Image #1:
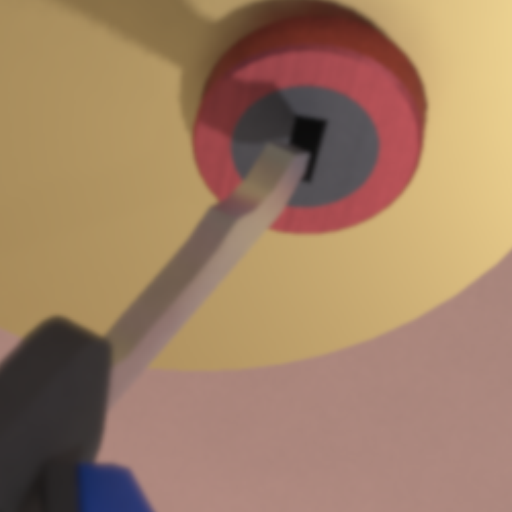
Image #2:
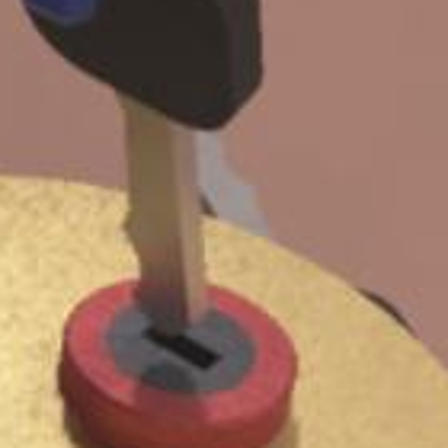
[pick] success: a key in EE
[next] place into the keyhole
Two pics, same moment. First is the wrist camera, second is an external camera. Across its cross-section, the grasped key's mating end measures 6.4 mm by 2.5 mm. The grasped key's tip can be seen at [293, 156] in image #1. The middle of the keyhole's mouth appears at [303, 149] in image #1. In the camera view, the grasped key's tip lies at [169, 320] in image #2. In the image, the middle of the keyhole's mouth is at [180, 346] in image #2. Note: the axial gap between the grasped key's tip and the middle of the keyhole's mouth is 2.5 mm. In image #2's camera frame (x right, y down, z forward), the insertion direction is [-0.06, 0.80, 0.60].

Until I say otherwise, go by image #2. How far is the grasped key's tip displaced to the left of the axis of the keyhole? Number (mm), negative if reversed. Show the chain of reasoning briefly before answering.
Leading end at [169, 320], keyhole at [180, 346]
Gap along the axis ≈ 2.5 mm
Pushed straight in, it lands at [165, 344]
Its miss has a component of 15.4 px to the left
Scale that way ≈ 12.44 px/mm
Offset = 15.4 / 12.44 = 1.2 mm
Final answer: 1.2

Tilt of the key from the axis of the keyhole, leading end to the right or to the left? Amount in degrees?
Right, 9 degrees

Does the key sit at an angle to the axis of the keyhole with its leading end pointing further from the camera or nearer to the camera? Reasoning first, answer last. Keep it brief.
If it were straight, the key would be seen about 52° from end-on
It's seen about 34° from end-on
Its rear end leans 52 - 34 = 18° nearer to the camera, so its leading end points further from the camera
Final answer: Further
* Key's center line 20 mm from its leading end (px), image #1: [165, 299]
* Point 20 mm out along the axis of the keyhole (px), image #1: [271, 313]
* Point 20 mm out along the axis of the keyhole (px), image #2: [218, 145]
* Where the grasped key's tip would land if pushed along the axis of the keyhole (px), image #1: [296, 138]
